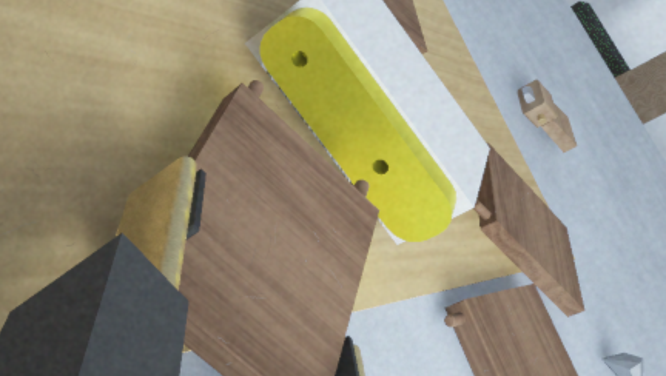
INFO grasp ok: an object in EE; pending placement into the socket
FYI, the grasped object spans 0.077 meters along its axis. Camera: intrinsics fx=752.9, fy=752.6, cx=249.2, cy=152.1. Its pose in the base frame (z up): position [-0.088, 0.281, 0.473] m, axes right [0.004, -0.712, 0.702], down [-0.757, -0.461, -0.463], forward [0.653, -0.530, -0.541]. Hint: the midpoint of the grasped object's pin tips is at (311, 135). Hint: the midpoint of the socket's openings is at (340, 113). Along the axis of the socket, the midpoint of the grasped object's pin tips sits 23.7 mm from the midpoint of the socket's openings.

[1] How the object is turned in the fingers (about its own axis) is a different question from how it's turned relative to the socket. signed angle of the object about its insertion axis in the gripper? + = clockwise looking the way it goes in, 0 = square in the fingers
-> -9°

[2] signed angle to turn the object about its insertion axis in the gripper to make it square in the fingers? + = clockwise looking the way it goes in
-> +9°

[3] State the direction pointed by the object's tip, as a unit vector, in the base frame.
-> [0.94, -0.34, 0.09]

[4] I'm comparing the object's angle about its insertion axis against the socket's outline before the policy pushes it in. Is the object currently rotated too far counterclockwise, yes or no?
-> Yes.

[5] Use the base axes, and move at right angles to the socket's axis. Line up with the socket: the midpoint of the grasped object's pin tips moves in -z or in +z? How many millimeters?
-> 0.2 mm -z

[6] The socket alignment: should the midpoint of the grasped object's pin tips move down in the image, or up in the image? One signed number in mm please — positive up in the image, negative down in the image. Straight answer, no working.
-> -2.5

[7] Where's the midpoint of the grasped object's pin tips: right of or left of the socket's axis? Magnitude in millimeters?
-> 1.9 mm left

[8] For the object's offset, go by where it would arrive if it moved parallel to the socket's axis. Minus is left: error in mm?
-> -1.9 mm

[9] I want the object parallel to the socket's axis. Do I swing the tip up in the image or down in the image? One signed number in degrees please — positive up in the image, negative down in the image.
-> -12

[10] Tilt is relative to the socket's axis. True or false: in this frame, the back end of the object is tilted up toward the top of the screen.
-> False

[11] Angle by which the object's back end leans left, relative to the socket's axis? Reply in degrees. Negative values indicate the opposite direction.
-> -4

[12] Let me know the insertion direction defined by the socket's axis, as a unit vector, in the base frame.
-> [0.86, -0.52, 0.00]
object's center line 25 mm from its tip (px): (286, 192)
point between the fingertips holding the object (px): (249, 278)
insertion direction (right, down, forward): [0.37, -0.41, 0.83]
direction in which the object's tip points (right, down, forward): [0.31, -0.59, 0.74]
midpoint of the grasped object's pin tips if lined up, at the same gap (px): (317, 144)
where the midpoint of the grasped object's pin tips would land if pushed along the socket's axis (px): (334, 105)
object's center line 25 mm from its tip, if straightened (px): (280, 174)
